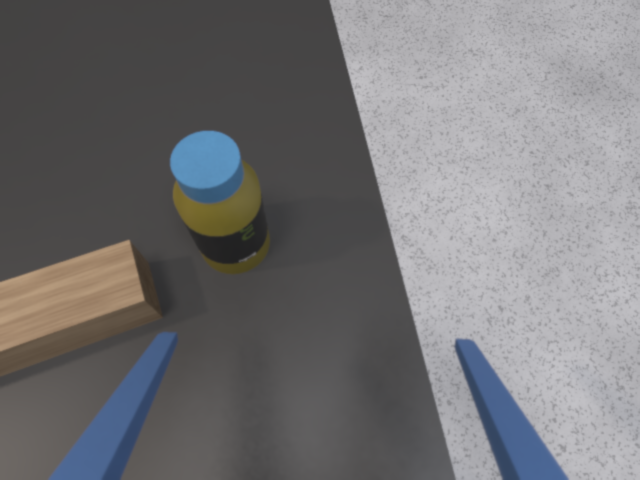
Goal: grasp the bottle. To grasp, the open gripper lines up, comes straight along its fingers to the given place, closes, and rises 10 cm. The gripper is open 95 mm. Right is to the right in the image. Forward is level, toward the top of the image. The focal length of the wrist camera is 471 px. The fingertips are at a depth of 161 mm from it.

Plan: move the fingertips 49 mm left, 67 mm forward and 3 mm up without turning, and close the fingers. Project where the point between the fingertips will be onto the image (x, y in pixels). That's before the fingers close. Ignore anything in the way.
(194, 168)

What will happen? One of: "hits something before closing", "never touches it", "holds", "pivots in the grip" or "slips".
never touches it

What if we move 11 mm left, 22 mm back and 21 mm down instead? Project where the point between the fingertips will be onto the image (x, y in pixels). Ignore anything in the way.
(285, 413)

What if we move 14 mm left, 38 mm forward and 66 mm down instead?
(288, 293)

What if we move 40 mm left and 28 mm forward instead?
(207, 262)

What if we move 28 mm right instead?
(398, 339)
